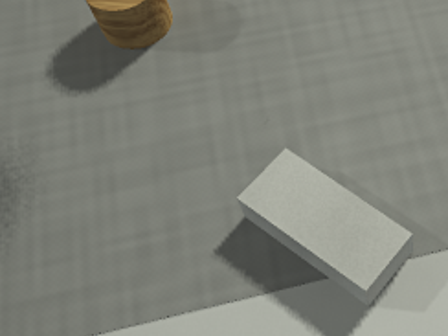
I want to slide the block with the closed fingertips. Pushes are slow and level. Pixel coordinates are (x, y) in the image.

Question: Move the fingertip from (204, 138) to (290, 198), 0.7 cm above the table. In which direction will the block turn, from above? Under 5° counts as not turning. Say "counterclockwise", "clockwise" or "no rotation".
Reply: no rotation
